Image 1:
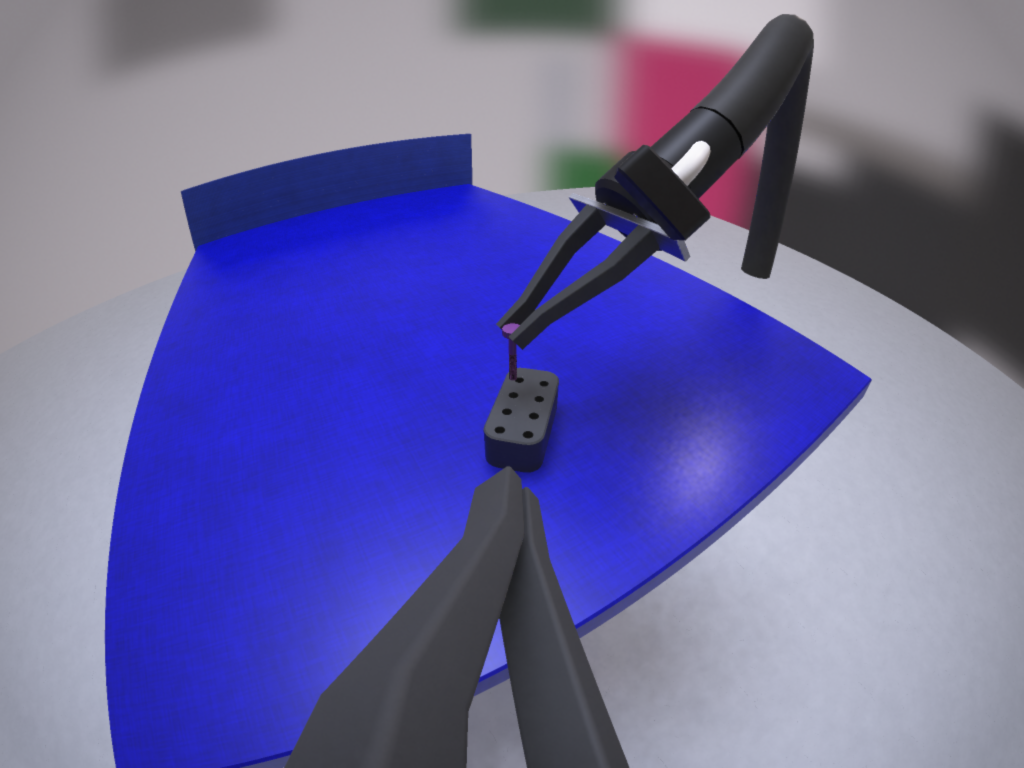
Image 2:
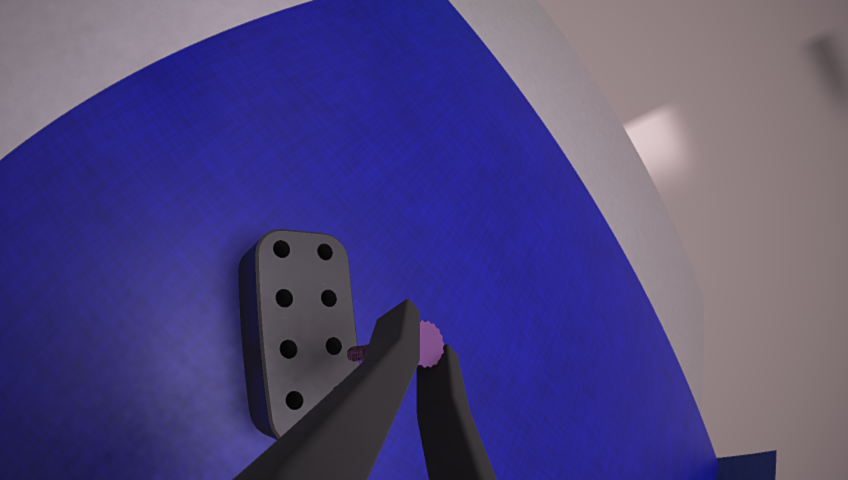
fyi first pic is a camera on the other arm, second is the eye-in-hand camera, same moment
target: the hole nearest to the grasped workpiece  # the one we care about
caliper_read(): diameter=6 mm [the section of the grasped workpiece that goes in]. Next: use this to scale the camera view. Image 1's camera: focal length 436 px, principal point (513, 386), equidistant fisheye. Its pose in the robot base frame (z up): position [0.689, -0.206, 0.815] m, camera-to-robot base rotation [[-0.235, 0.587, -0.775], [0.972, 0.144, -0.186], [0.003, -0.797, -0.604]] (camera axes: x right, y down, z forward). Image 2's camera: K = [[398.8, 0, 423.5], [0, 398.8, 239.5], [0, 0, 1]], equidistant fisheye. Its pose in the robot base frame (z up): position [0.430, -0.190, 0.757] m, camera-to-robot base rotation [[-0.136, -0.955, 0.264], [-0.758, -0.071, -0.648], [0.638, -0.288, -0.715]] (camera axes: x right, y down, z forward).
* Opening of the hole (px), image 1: (513, 395)
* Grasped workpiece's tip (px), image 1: (512, 378)
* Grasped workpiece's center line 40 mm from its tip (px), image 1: (512, 332)
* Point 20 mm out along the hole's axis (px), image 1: (513, 373)
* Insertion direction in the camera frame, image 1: [0.00, 0.80, 0.60]
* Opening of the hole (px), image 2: (333, 346)
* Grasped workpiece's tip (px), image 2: (353, 354)
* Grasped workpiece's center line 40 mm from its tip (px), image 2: (419, 345)
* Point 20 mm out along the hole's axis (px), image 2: (358, 342)
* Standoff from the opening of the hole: 1.25 cm
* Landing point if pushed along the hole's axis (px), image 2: (338, 355)
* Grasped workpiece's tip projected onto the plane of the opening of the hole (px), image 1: (512, 391)
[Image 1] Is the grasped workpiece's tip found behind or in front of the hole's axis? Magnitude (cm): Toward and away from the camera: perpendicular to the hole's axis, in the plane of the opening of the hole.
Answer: Behind, 0.44 cm
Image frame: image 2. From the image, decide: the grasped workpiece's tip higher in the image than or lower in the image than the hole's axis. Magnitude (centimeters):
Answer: Lower, 0.42 cm
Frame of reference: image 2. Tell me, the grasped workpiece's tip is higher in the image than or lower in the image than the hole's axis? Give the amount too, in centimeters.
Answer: Lower, 0.42 cm
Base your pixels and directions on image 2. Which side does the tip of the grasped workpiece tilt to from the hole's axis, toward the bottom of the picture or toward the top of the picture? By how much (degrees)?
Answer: Down, 0.5°
